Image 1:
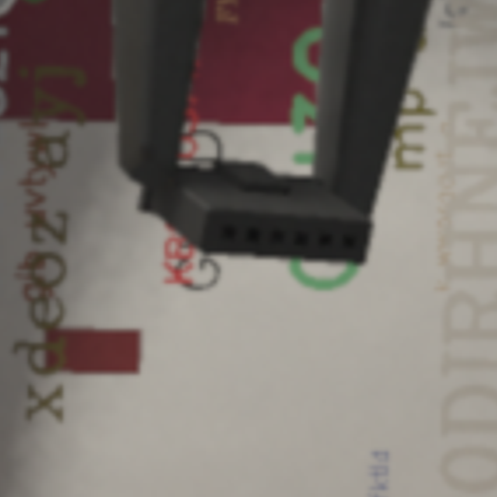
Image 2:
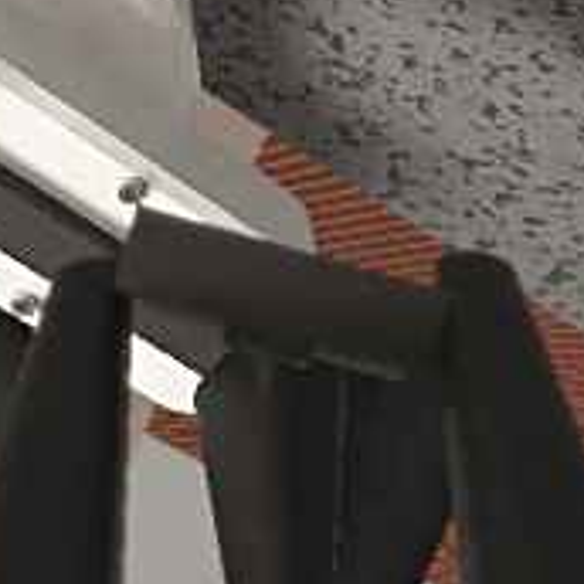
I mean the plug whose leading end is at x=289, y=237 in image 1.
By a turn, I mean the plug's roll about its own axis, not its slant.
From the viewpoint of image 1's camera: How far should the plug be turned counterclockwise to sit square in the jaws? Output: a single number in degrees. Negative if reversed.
-17

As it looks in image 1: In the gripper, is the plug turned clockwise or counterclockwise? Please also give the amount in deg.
counterclockwise, 17 degrees
